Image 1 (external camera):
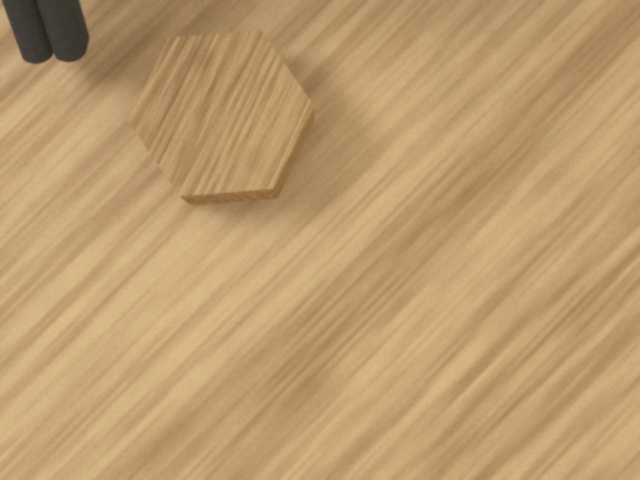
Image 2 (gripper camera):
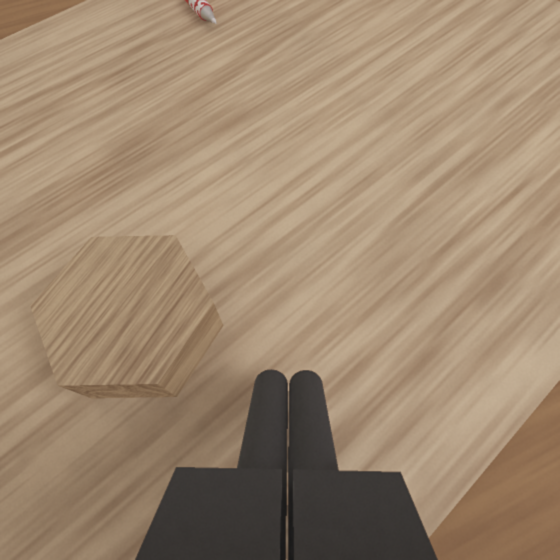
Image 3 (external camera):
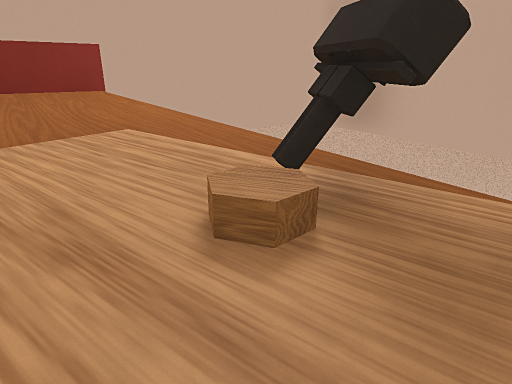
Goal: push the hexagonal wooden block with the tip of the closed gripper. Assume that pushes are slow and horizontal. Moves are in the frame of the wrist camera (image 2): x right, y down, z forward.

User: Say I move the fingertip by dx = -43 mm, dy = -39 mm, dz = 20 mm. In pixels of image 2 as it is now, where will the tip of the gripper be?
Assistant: (177, 281)

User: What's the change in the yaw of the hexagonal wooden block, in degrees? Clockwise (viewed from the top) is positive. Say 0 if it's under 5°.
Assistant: -33
